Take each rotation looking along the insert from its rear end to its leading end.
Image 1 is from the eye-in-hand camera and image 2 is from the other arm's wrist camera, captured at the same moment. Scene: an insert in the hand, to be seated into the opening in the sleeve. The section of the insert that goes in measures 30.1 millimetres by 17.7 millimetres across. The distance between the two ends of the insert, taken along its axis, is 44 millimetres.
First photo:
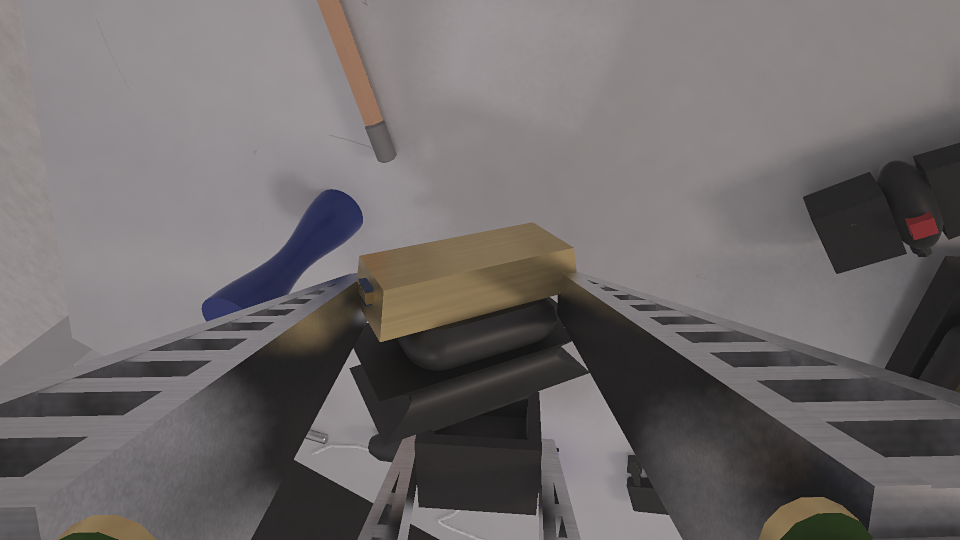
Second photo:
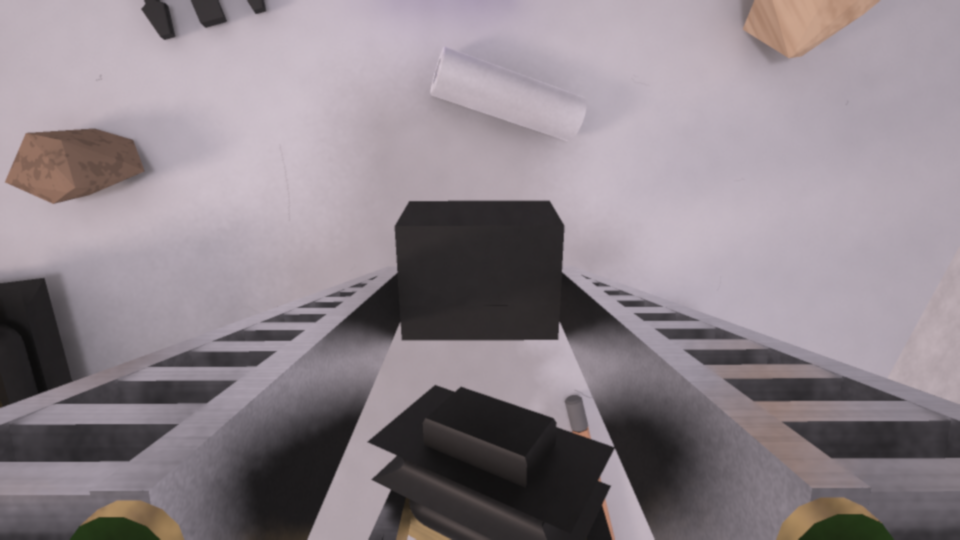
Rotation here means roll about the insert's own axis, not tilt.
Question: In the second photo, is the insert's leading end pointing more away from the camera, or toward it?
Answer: toward
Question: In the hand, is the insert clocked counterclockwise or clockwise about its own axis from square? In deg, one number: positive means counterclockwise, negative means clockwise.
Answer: +25
